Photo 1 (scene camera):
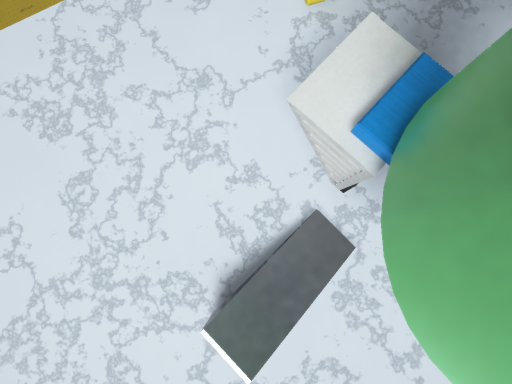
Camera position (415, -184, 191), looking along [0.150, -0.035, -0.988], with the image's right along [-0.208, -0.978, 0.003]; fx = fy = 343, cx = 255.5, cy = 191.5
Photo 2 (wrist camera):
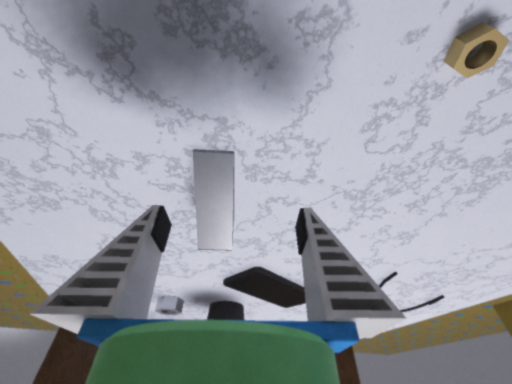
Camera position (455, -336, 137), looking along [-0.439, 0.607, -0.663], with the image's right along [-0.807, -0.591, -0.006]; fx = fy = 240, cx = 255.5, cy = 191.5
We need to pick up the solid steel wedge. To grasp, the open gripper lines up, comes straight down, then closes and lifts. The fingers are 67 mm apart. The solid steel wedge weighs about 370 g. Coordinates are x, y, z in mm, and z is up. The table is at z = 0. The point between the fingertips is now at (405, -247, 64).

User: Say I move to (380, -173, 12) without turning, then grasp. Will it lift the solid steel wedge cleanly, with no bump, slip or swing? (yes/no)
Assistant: yes

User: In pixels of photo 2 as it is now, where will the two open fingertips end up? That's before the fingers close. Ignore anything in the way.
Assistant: (178, 216) and (254, 218)

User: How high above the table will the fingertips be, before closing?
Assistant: 12 mm
